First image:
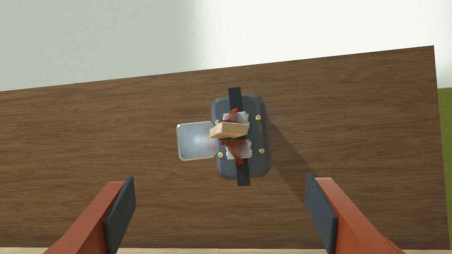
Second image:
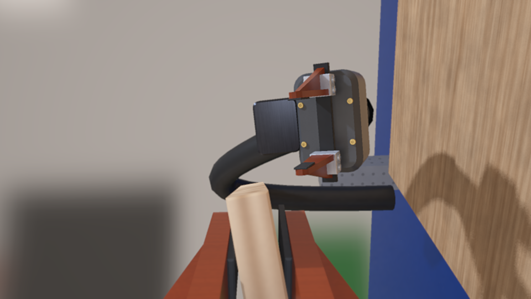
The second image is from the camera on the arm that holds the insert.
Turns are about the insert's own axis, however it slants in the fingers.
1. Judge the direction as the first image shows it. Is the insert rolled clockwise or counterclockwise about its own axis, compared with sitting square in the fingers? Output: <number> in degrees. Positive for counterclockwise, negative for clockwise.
-9.5
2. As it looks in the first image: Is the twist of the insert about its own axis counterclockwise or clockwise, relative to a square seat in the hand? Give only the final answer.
Clockwise
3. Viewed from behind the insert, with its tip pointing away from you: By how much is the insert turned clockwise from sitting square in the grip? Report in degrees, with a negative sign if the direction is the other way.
-9.5
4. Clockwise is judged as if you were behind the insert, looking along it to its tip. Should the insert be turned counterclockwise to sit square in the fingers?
No
